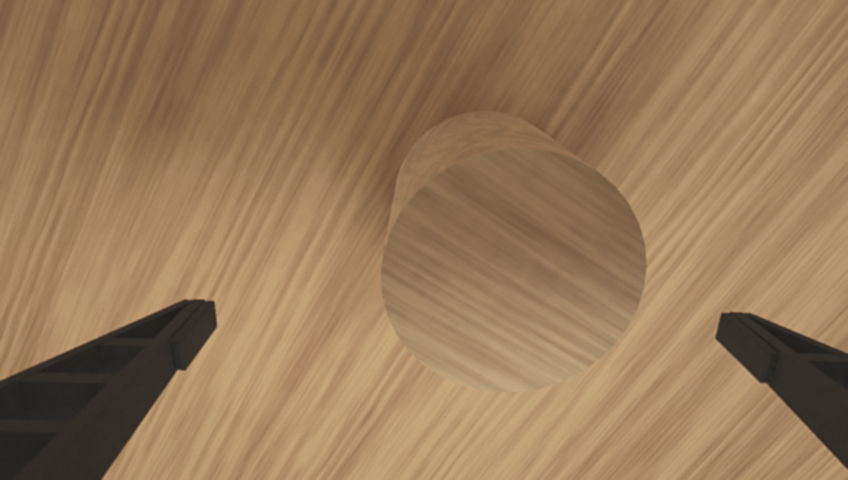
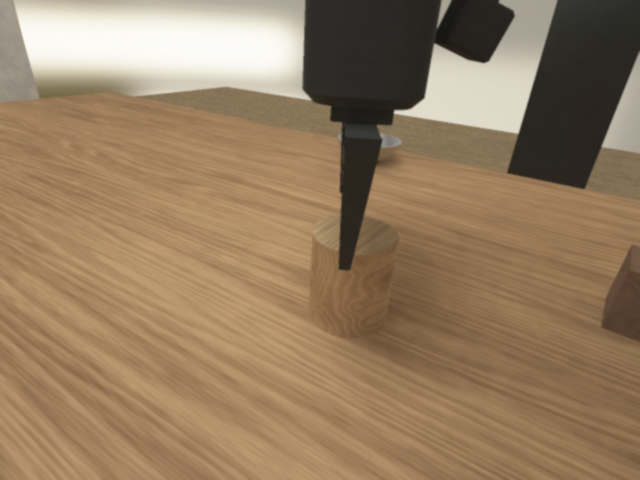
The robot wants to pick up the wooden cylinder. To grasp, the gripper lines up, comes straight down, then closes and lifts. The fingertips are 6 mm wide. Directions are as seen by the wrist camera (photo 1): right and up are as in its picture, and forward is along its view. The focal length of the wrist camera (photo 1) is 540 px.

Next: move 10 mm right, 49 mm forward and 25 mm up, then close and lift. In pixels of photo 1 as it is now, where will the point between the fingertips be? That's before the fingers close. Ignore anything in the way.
(490, 201)

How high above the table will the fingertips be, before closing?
4 mm

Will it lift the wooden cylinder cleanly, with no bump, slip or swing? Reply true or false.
true
